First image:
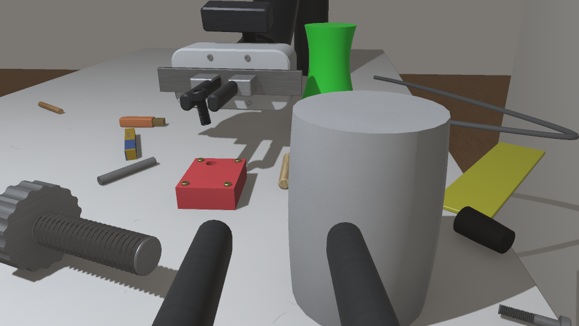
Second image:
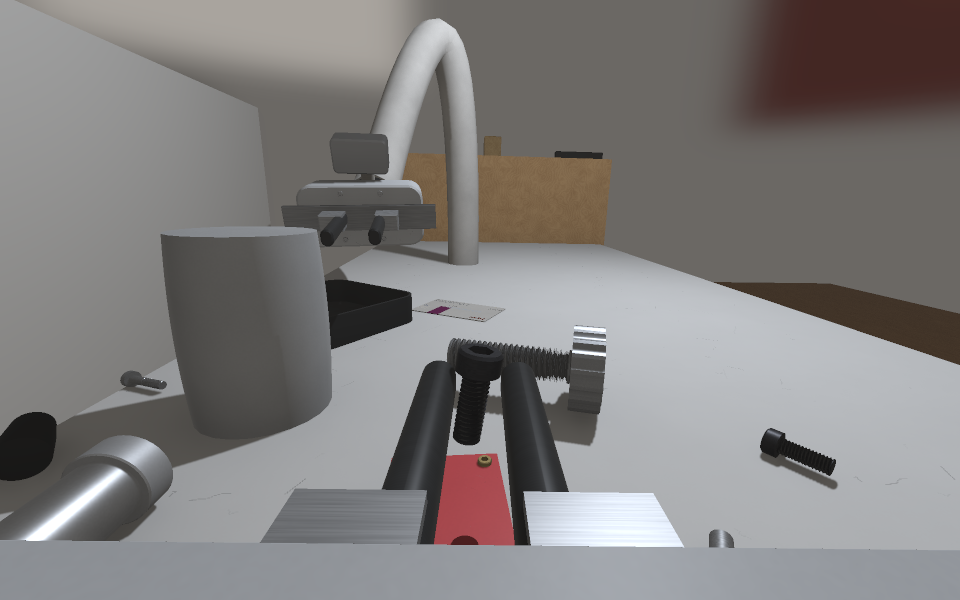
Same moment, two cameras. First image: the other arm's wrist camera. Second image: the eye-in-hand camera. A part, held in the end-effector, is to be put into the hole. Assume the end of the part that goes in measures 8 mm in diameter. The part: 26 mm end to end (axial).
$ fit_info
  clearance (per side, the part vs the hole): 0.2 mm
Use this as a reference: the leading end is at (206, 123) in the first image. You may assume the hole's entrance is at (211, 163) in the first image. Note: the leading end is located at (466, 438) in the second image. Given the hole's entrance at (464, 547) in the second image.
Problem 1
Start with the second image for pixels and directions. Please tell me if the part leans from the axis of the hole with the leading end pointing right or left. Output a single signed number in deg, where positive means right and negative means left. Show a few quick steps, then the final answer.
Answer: Leading end at (466, 438)
20 mm back along its center line: (477, 371)
If it were straight, that would be at (467, 371)
The difference has a component of 10.7 px right
At about 3.76 px/mm, that's 10.7 / 3.76 = 2.8 mm
Its top leans asin(2.8 / 20) = 8° that way, so its leading end points left
Answer: -8
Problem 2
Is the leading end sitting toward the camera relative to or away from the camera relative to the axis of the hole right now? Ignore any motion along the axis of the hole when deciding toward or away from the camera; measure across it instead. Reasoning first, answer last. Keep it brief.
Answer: The second image: leading end at (466, 438), hole at (464, 547)
The first image: leading end at (206, 123), hole at (211, 163)
Let g be the gap along the axis, d the offset away from the second image's camera, and s the offset to the right in the second image
s ≈ 0.2 mm
In the second image it looks 25.9 mm out along the axis: 0.7 g + 0.72 d = 25.9
In the first image it looks 29.7 mm out along the axis: 0.92 g - 0.36 d + 0.12 s = 29.7
Solving: g = 33.6 mm, d = 3.3 mm
Answer: Away
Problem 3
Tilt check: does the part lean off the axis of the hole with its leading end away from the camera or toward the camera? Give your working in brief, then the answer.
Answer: Leading end at (466, 438)
20 mm back along its center line: (477, 371)
If it were straight, that would be at (467, 371)
The difference has a component of 1.3 px away from the camera
At about 1.55 px/mm, that's 1.3 / 1.55 = 0.8 mm
Its top leans asin(0.8 / 20) = 2° that way, so its leading end points toward the camera
Answer: Toward
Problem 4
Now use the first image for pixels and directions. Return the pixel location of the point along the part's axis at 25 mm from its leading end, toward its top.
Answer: (198, 91)
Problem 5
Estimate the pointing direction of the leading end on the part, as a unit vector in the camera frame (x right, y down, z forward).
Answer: [0.15, 0.90, 0.41]
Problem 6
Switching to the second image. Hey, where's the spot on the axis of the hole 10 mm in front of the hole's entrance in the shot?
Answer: (464, 518)
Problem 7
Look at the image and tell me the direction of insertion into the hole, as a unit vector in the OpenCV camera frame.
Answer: [-0.02, 0.97, 0.25]
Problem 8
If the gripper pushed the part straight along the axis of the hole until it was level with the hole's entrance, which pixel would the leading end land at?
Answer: (465, 537)
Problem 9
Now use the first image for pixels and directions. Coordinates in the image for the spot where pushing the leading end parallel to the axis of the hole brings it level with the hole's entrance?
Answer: (209, 164)
